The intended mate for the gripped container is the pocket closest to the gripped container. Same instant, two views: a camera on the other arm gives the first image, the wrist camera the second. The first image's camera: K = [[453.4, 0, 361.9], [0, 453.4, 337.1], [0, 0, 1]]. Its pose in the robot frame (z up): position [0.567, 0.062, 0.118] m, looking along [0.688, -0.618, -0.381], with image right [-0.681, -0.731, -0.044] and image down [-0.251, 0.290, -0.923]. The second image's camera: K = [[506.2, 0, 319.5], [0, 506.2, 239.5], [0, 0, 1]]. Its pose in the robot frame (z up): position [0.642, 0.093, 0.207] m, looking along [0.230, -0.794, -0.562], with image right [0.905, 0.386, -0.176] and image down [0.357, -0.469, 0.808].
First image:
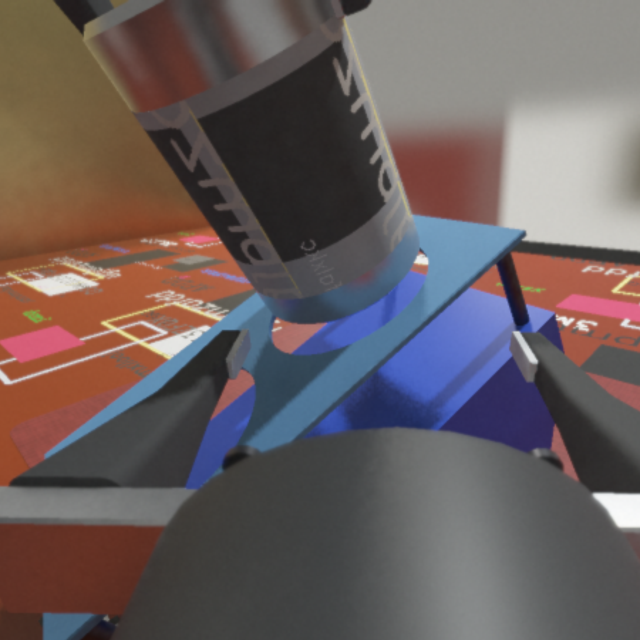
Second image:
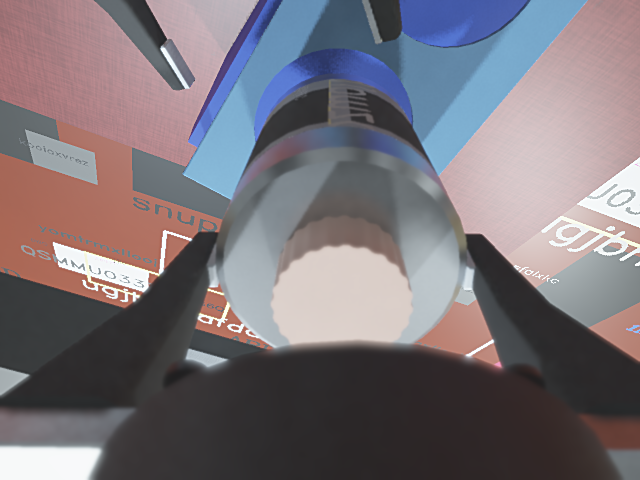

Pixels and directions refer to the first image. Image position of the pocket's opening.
[345, 292]
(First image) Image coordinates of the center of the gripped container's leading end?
[341, 268]
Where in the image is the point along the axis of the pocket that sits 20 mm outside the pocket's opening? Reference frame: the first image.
[315, 239]
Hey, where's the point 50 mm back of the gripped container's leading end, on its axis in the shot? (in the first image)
[263, 111]
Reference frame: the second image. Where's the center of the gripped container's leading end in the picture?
[336, 150]
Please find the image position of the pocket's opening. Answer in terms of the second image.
[334, 131]
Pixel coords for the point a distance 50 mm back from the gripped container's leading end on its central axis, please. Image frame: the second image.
[338, 212]
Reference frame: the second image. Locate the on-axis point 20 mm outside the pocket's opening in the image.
[341, 154]
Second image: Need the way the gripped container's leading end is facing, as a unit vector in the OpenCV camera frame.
[0.02, -0.47, 0.88]
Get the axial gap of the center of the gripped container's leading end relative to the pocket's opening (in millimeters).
5.8 mm
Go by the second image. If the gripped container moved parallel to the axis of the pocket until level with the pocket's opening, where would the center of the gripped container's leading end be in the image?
[334, 144]
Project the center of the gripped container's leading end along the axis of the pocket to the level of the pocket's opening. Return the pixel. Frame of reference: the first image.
[349, 282]
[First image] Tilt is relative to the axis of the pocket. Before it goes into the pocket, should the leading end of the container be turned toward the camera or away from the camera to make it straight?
toward
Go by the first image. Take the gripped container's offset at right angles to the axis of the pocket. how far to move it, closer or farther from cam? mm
closer, 4.0 mm
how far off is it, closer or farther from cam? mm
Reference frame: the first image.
farther, 4.0 mm
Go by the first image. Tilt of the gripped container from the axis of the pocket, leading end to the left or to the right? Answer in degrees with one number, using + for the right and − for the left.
-2.0
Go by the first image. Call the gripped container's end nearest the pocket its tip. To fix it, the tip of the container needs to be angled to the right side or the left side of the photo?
It needs to be angled to the right side.
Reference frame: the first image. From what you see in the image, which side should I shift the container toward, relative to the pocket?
The left
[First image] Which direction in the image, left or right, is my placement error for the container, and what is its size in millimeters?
Right, 2.7 mm
